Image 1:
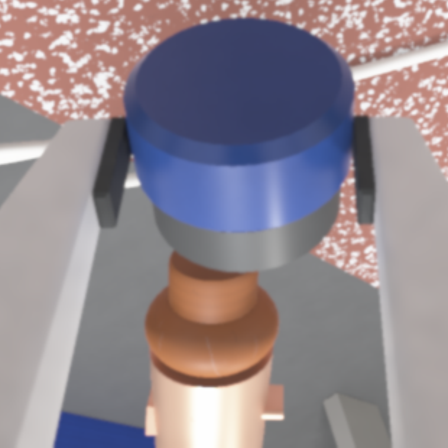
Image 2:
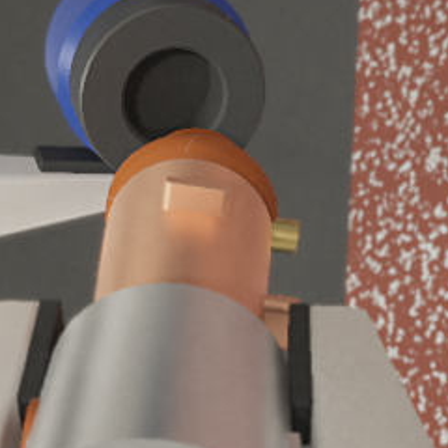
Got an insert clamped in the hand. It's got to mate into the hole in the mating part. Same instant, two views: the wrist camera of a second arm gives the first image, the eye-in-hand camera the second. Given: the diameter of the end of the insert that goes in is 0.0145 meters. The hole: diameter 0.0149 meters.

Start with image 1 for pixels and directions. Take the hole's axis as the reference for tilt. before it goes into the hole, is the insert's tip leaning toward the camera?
no
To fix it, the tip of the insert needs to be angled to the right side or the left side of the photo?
It needs to be angled to the left side.
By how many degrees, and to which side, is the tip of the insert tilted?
6° to the right
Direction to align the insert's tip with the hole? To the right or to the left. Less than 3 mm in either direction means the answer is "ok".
Right
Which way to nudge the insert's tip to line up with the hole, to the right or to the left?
Right
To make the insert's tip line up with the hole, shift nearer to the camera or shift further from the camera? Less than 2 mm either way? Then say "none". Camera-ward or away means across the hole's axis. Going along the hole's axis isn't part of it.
none
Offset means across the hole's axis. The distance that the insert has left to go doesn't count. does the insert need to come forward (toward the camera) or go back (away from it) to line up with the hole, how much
forward, 1.2 mm
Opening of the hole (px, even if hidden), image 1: (247, 199)
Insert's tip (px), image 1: (214, 256)
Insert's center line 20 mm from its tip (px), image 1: (211, 358)
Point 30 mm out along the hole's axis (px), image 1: (255, 319)
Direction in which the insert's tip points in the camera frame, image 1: [0.07, -0.93, -0.35]
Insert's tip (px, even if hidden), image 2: (197, 174)
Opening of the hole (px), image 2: (175, 99)
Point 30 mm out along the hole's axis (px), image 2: (234, 180)
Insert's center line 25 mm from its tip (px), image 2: (186, 263)
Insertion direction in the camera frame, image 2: [-0.33, -0.47, 0.81]
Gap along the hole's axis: 13.7 mm
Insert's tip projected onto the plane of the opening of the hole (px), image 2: (173, 138)
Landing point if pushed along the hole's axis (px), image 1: (207, 198)
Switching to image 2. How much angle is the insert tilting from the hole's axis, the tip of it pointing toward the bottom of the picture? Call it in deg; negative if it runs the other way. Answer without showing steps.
-1
